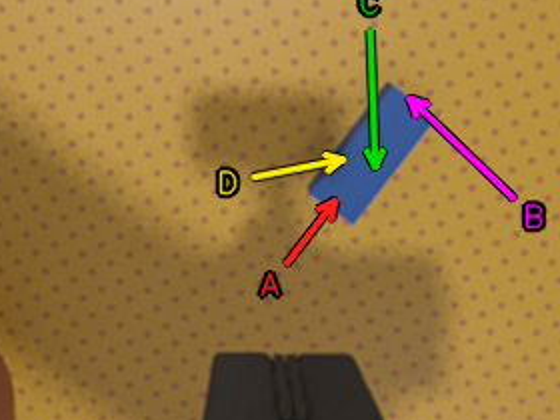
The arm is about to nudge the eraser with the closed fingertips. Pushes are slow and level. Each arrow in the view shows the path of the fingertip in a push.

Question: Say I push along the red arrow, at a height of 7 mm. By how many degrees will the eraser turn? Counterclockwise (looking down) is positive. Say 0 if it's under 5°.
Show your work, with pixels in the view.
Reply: The push goes from (287, 262) to (334, 201).
In the view, it goes mostly up.
The center of mass is at (370, 152).
The push's line passes through the center of mass.
Pushing up, through the center of mass, slides it with almost no turn.
Answer: 0
